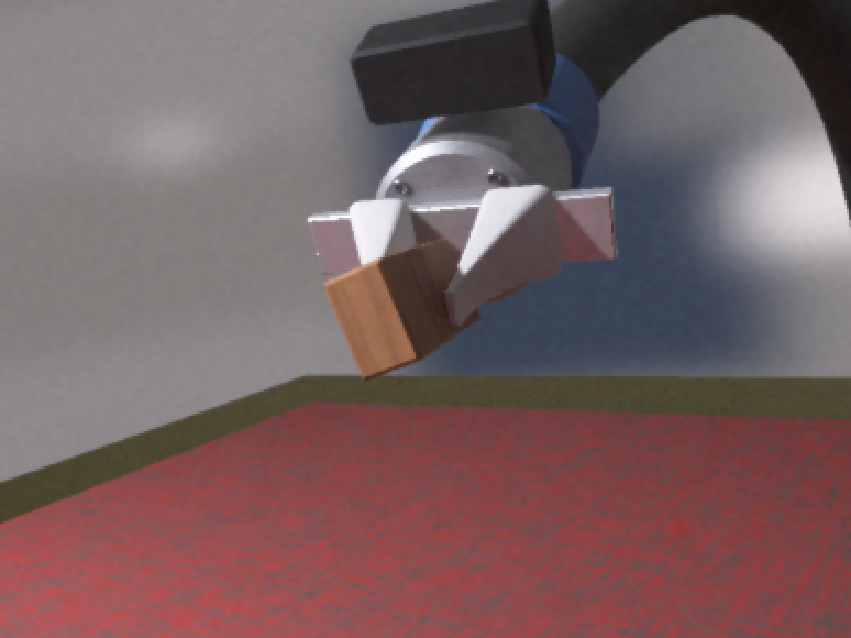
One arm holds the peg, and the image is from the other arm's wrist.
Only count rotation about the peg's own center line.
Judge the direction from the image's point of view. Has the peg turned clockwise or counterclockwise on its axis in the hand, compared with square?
Counterclockwise
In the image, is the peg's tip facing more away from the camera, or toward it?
Toward
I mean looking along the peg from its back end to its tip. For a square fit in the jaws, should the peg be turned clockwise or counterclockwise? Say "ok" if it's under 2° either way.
Counterclockwise
